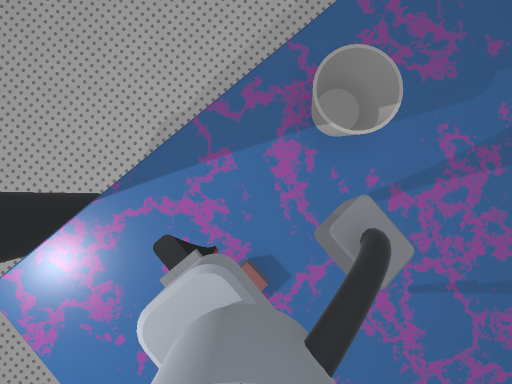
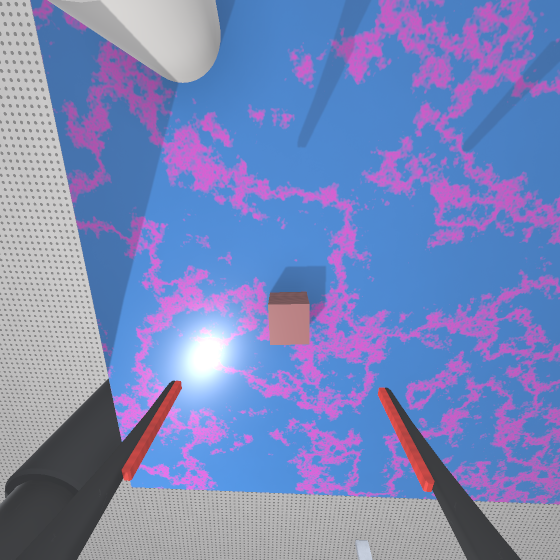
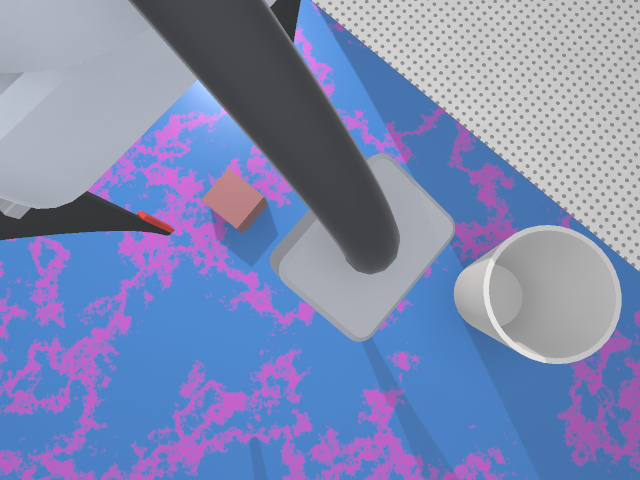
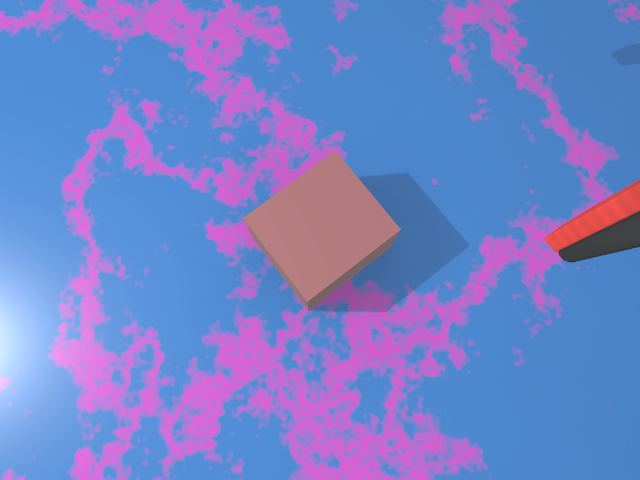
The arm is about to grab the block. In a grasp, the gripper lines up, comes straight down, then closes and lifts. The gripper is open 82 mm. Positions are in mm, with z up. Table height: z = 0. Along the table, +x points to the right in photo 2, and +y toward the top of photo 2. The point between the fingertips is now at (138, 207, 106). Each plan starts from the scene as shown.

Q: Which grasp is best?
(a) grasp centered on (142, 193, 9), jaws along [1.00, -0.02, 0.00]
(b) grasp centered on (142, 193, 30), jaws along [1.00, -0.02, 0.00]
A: (a)

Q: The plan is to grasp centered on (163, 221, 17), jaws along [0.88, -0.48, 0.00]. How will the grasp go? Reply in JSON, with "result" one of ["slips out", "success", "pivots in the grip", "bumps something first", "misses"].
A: {"result": "misses"}

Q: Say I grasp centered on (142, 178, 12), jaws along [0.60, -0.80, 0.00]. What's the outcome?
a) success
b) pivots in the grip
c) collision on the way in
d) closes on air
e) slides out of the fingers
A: e
